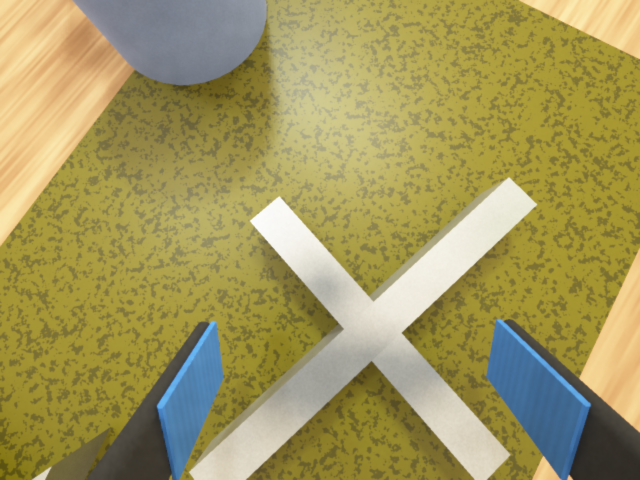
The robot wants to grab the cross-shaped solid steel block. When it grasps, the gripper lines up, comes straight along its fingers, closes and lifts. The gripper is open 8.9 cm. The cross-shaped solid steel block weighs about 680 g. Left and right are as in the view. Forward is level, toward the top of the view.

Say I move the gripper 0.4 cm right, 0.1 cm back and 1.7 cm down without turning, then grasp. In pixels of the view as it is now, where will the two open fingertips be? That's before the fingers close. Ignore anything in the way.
[244, 342] and [476, 340]

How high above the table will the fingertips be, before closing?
1.6 cm

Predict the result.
It slips out of the fingers as they lift.
